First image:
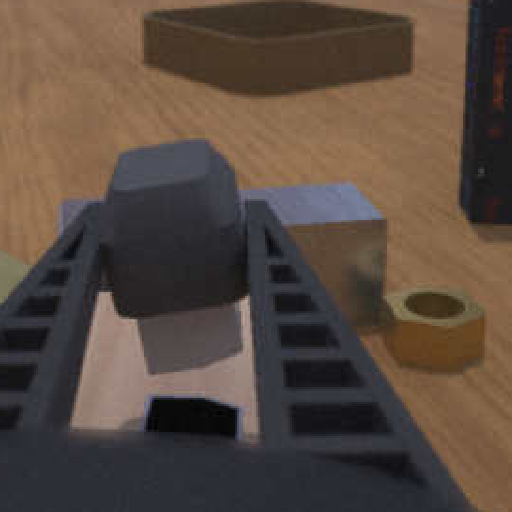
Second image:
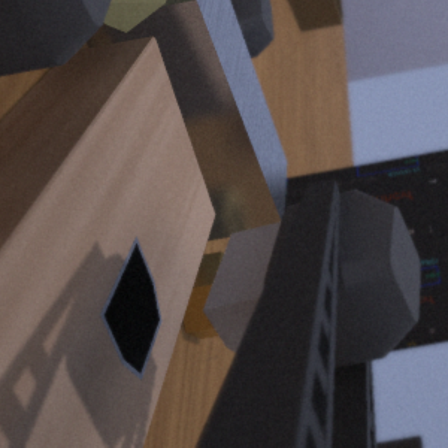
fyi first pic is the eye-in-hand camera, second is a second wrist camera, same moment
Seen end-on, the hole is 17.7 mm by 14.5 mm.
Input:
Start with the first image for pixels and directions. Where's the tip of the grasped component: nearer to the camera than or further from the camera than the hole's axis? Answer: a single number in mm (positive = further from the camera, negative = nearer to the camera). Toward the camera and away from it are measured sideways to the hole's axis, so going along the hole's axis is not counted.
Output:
-0.1
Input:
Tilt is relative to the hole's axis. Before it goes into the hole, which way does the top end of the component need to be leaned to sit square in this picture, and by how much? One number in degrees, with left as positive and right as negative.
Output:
-9°
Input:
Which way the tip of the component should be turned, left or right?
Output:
It should be turned to the left.
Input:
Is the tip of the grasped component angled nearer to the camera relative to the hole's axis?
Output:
no
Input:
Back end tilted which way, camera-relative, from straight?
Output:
Toward the camera.
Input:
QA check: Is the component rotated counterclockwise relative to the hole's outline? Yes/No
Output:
Yes
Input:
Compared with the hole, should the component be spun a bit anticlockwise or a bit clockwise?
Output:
clockwise
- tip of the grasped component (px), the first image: (196, 336)
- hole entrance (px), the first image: (190, 428)
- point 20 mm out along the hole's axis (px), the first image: (187, 311)
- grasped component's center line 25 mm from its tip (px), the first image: (166, 188)
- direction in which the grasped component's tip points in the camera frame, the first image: [0.17, 0.92, 0.36]
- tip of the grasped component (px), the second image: (235, 300)
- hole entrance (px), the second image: (136, 312)
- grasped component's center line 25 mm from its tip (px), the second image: (382, 268)
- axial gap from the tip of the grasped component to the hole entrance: 15.9 mm
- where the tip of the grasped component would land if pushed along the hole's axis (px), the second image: (138, 317)
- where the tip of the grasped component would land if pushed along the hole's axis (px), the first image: (198, 428)
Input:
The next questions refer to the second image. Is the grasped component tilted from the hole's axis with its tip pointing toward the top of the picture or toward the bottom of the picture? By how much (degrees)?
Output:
down, 2 degrees
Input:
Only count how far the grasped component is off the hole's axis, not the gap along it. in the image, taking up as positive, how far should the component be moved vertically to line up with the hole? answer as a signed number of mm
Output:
+1.0 mm
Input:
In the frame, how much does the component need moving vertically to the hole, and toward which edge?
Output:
1.0 mm, toward the top edge
